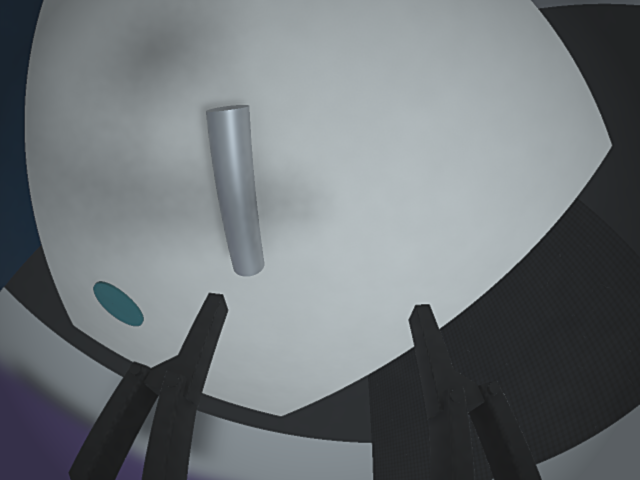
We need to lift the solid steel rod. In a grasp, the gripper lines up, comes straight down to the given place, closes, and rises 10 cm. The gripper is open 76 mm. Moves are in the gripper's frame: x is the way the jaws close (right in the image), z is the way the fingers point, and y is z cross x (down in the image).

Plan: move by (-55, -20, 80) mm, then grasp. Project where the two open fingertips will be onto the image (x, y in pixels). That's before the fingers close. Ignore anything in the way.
(185, 179) and (297, 179)

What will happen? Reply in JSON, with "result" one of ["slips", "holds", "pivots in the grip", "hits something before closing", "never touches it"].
{"result": "holds"}

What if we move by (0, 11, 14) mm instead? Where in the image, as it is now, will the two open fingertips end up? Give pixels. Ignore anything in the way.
(239, 295) and (398, 303)

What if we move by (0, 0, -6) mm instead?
(221, 314) and (414, 325)

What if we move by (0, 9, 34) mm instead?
(248, 264) and (392, 272)

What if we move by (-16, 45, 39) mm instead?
(235, 298) and (353, 306)

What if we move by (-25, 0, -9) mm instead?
(167, 311) and (353, 331)

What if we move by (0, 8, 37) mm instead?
(249, 259) and (392, 266)

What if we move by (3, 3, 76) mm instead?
(269, 213) and (387, 220)

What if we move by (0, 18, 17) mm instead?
(243, 299) and (394, 308)
